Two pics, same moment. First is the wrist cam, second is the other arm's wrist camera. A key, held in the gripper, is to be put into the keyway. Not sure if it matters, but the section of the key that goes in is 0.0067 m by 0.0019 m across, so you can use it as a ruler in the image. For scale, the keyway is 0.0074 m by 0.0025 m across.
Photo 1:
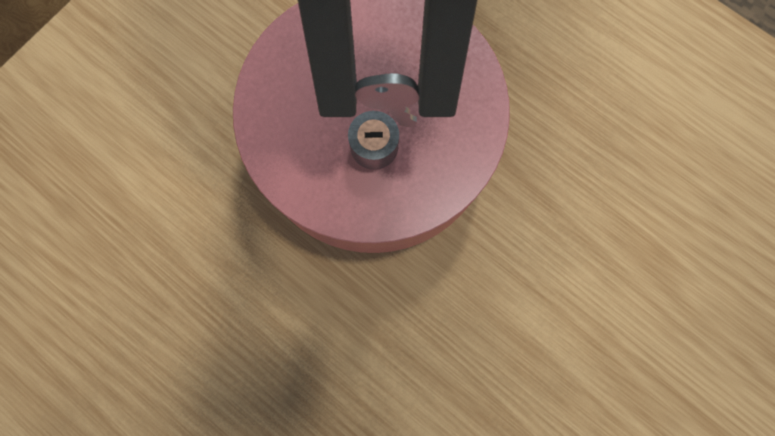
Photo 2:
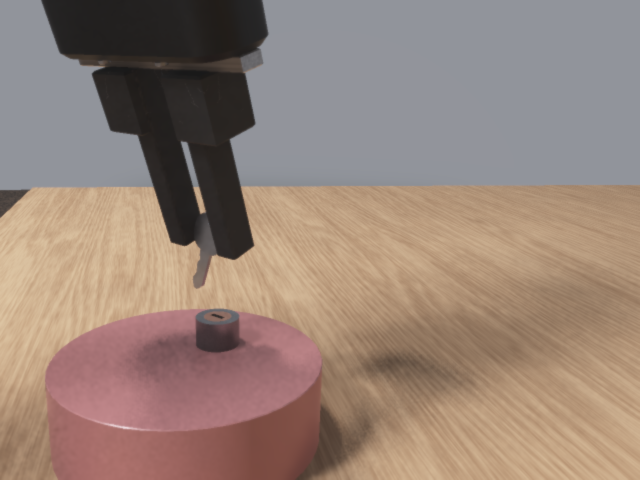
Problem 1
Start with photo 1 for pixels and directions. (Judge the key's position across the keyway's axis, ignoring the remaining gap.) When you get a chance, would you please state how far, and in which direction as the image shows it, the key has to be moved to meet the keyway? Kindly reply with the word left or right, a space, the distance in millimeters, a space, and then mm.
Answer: left 14 mm
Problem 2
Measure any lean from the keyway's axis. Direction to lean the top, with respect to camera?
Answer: Away from the camera.
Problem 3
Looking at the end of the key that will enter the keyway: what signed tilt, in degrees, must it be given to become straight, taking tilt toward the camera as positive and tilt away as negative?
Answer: 3°
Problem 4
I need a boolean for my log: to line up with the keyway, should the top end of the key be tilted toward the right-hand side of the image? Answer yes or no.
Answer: yes
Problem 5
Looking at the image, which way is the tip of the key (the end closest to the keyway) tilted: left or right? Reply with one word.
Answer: right
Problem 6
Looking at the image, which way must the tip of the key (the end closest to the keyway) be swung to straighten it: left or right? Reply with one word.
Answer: left
